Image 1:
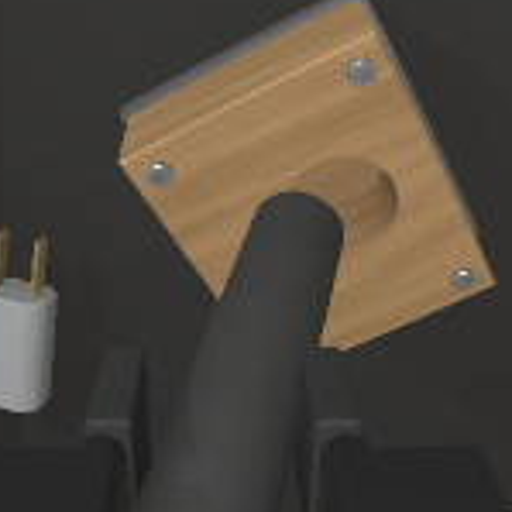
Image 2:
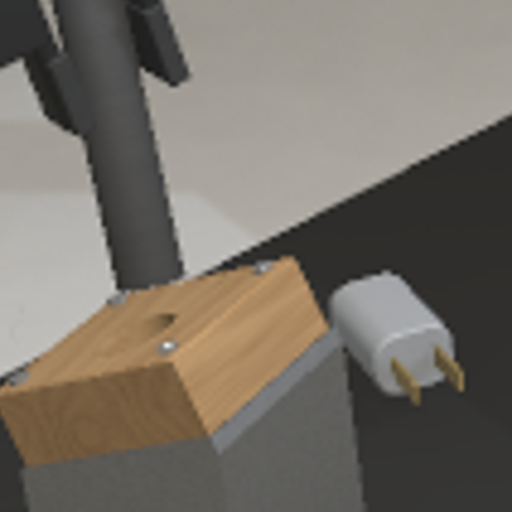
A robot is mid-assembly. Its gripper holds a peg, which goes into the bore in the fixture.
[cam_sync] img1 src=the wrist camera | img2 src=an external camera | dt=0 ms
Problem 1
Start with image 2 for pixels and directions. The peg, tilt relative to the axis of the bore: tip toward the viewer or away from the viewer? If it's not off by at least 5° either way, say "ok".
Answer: ok

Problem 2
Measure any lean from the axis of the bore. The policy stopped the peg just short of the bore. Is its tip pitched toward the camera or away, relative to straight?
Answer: Its tip is pitched toward the camera.

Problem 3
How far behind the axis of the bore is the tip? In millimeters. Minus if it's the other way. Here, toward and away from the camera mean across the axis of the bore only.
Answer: 2

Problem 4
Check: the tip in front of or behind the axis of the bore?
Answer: Behind

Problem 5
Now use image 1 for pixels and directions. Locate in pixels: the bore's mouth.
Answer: (342, 207)

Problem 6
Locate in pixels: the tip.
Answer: (297, 232)

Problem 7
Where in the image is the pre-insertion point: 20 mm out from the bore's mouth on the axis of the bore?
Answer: (356, 269)

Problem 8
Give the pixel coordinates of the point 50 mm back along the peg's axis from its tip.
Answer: (231, 438)

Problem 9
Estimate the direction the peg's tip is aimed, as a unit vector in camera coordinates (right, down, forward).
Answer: [0.24, -0.58, 0.78]

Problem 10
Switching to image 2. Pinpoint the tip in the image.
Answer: (151, 282)

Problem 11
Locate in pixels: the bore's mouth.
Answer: (134, 335)

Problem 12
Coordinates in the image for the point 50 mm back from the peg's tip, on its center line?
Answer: (104, 76)

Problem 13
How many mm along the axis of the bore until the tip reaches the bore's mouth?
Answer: 9 mm

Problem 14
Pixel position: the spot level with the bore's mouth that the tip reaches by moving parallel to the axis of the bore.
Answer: (167, 316)

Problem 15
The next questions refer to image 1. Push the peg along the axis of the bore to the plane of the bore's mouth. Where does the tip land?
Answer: (293, 205)
